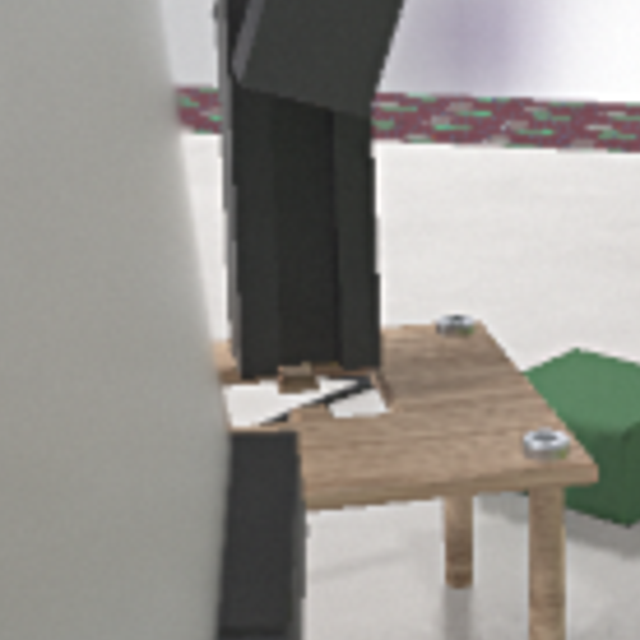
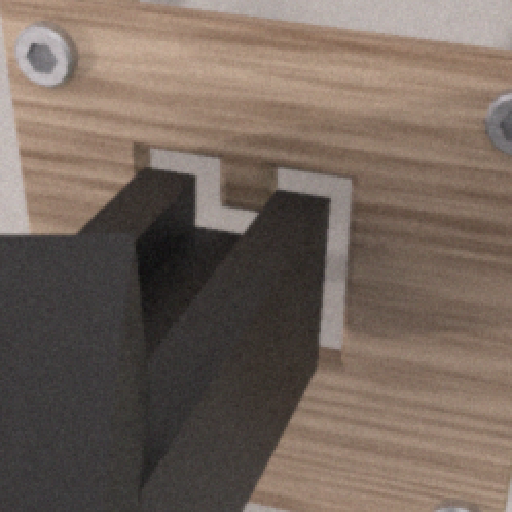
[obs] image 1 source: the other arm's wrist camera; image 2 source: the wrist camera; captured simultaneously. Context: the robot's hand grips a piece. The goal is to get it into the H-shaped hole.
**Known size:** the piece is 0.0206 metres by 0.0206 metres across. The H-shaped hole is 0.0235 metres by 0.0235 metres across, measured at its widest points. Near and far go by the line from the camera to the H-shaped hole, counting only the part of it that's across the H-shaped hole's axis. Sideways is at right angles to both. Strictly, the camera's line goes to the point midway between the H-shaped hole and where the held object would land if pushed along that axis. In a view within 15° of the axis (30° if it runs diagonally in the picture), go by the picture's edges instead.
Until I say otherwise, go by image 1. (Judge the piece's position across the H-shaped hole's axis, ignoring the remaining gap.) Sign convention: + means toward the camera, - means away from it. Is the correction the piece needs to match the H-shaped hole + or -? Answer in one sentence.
The correction is +.
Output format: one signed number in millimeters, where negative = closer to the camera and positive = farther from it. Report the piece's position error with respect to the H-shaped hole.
1.5
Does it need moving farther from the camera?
No.
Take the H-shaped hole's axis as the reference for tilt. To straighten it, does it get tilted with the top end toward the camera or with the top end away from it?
Top toward
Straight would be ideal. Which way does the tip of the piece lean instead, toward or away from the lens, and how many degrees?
Toward the lens, 5°
